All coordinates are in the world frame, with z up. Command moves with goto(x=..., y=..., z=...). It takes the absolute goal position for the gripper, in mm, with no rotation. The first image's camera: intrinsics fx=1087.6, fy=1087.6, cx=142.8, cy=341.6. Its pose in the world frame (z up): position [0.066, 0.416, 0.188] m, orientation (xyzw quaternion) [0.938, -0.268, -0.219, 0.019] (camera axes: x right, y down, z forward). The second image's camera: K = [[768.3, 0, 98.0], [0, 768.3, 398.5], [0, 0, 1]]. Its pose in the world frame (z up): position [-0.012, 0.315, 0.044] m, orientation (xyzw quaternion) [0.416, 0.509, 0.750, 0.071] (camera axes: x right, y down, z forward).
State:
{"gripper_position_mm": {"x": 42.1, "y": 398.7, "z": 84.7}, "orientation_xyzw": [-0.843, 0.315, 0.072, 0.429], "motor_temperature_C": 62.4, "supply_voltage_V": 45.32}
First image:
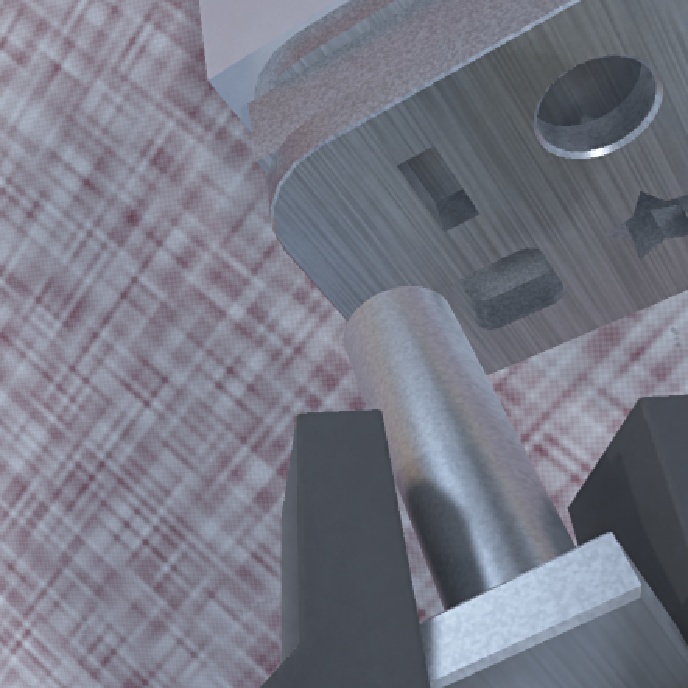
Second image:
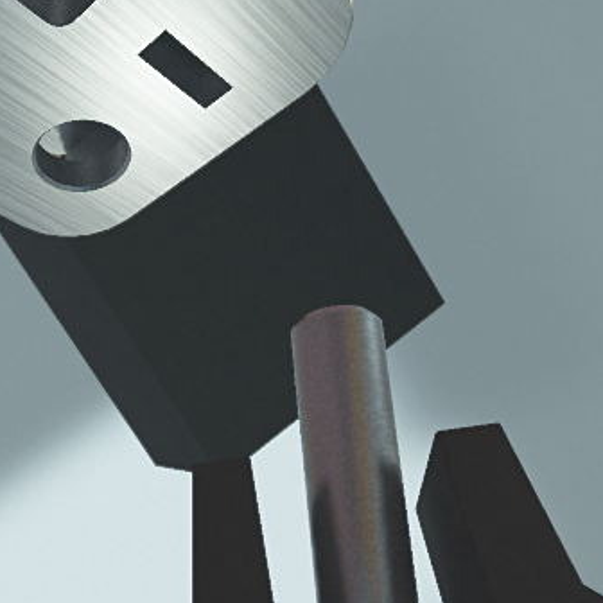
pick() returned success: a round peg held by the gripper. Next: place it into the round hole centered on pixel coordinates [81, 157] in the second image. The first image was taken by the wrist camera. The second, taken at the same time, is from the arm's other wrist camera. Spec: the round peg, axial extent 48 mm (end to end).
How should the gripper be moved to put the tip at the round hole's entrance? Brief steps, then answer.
Now at {"x": 42.1, "y": 398.7, "z": 84.7}
Move by {"x": 28.9, "y": 10.2, "z": -41.0}
x: 42.1 + 28.9 = 71.0
y: 398.7 + 10.2 = 408.9
z: 84.7 - 41.0 = 43.7
Answer: goto(x=71.0, y=408.9, z=43.7)
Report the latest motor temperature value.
62.4 C
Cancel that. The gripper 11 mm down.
goto(x=42.1, y=398.7, z=73.7)
